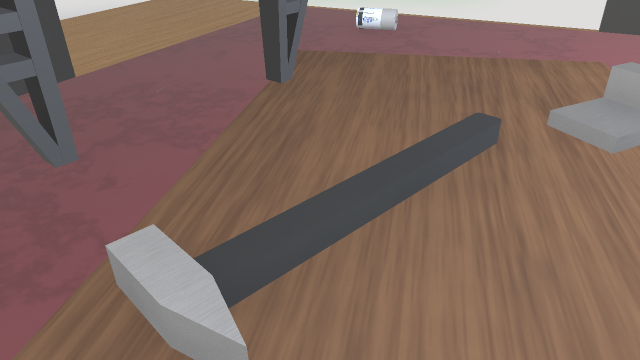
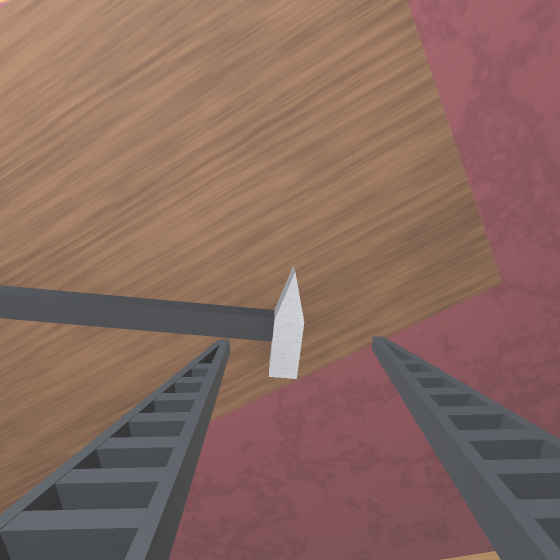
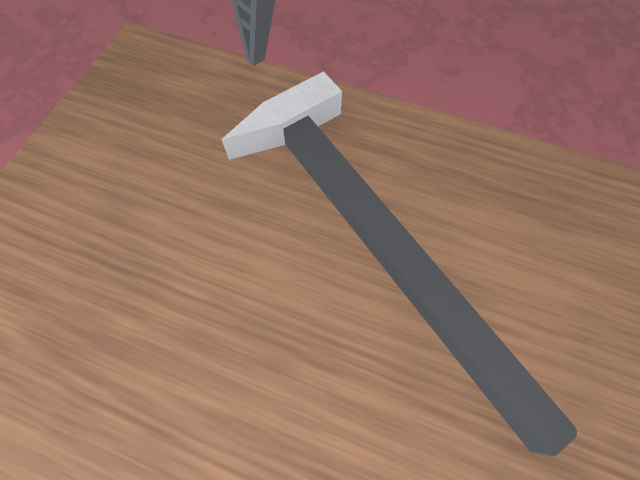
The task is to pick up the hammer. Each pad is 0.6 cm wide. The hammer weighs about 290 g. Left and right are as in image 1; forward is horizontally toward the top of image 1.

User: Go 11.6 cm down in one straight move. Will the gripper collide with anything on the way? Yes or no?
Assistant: Yes
